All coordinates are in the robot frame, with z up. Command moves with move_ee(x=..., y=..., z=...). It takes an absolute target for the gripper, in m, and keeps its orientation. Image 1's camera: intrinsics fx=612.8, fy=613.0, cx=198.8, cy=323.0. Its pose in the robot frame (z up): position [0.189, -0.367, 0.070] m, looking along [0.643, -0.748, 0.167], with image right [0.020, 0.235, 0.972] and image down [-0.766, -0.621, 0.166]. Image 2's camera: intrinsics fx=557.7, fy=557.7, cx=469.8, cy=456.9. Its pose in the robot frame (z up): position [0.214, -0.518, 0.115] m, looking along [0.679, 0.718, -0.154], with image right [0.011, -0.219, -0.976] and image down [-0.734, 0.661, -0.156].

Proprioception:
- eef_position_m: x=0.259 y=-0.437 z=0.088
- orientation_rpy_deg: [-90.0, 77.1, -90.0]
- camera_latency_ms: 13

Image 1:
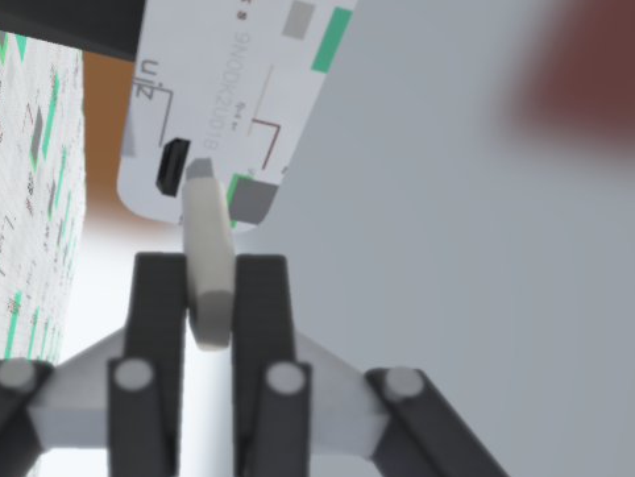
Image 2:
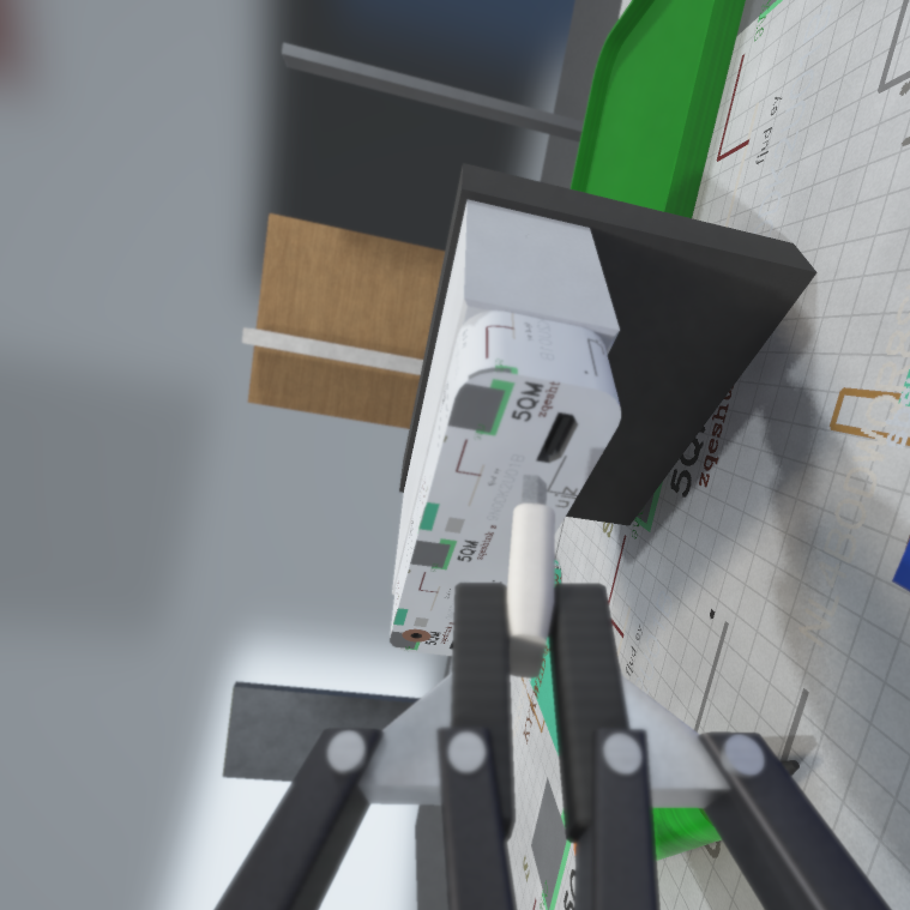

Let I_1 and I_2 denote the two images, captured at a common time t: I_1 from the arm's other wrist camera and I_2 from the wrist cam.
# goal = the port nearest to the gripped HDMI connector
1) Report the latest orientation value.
[-90.0, 77.1, -90.0]

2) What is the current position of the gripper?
x=0.259 y=-0.437 z=0.088
